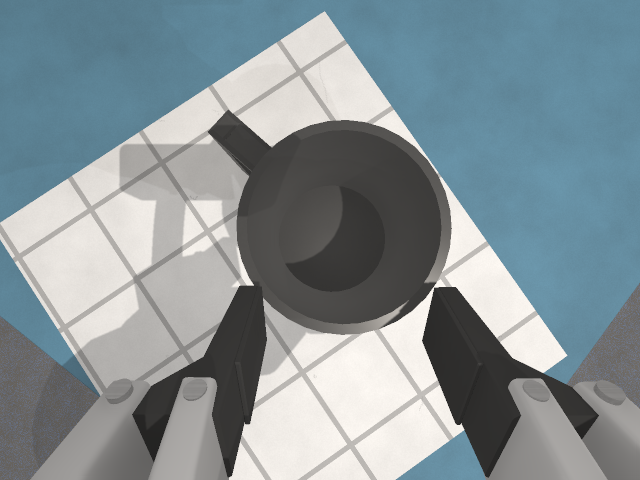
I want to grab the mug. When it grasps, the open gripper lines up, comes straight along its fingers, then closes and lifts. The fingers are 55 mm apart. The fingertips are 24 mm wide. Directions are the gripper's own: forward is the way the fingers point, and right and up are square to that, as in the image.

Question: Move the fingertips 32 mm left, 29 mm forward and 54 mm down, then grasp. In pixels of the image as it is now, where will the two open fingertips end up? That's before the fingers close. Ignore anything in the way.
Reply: [218, 357] and [327, 357]

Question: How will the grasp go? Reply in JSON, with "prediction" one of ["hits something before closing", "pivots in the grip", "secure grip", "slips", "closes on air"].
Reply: {"prediction": "closes on air"}
